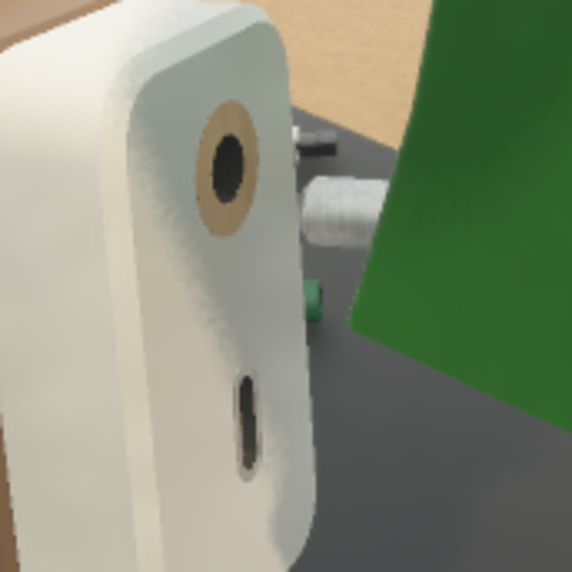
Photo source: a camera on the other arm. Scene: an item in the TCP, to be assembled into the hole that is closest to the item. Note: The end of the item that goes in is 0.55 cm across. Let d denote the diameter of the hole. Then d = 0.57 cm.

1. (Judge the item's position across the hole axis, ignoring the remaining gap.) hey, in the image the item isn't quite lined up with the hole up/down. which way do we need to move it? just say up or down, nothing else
up

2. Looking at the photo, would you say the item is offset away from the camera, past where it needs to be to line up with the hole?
Yes
